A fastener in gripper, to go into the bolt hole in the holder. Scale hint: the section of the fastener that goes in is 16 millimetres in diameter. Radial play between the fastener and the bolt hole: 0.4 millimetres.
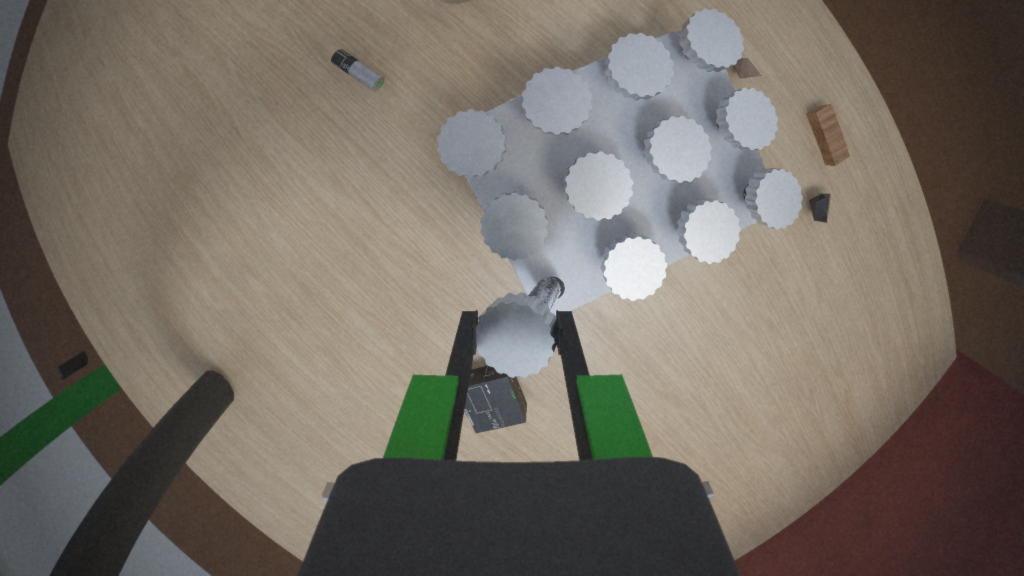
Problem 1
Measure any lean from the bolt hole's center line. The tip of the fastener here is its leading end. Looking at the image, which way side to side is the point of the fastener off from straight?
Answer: Right

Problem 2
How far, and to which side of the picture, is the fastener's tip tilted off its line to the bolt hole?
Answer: 13° to the right

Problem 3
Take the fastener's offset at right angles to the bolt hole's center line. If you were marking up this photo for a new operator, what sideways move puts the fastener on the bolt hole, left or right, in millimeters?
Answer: Right, 2.2 mm

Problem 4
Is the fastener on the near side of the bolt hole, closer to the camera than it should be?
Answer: Yes

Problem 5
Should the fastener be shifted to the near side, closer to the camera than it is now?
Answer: No

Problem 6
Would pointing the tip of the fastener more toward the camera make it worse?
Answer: No
